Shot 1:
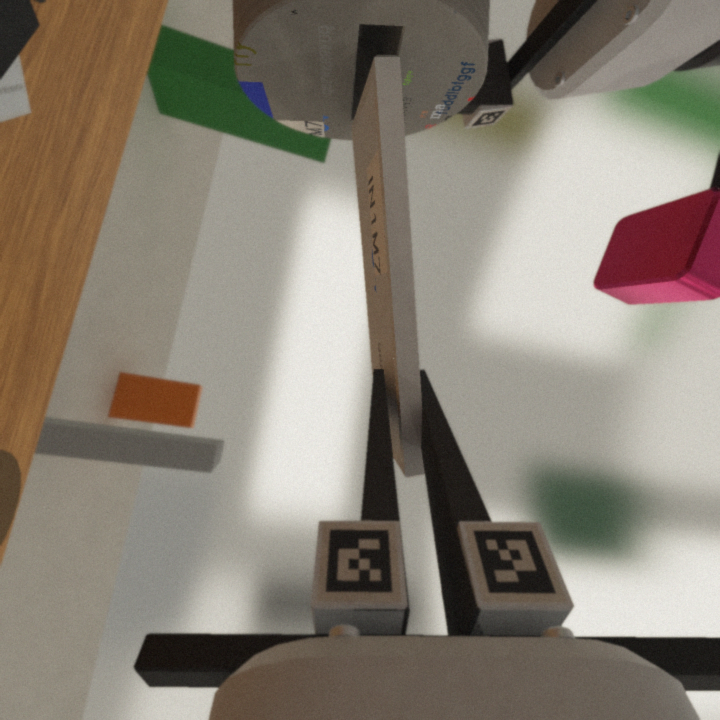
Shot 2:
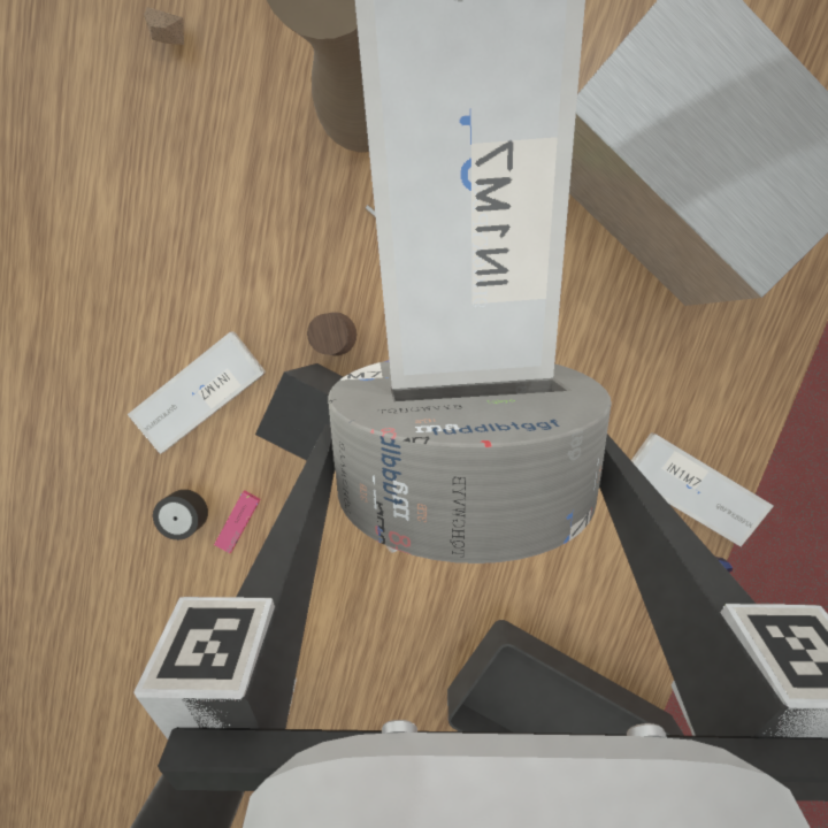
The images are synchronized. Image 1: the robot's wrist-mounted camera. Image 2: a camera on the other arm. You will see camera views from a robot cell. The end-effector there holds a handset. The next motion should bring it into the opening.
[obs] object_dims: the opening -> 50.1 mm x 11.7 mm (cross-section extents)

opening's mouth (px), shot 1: [372, 82]
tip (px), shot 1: [371, 94]
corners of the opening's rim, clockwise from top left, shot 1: [359, 25], [403, 27], [381, 120], [351, 119]
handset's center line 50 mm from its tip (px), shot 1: [382, 247]
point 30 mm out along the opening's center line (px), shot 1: [371, 177]
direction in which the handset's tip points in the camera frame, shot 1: [-0.09, -0.98, -0.17]
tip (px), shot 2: [470, 381]
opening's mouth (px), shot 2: [478, 388]
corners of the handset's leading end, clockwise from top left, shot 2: [396, 383], [543, 373], [548, 380], [396, 390]
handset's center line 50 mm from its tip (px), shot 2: [469, 191]
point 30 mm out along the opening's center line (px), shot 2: [482, 283]
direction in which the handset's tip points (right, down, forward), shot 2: [0.07, 0.89, 0.46]
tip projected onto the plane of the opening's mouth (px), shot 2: [470, 389]
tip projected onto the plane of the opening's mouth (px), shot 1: [371, 86]

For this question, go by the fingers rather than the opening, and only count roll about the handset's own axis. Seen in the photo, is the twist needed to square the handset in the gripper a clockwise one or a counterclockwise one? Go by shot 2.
It's a counterclockwise twist.

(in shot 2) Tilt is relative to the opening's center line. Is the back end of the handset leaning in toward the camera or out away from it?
toward

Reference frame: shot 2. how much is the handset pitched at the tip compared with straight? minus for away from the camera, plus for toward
-6°

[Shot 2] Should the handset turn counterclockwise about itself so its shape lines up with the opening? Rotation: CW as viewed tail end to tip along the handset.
yes

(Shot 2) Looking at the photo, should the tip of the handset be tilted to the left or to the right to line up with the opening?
To the left.

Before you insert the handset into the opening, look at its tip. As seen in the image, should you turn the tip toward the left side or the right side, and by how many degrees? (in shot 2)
The left side, 2 degrees
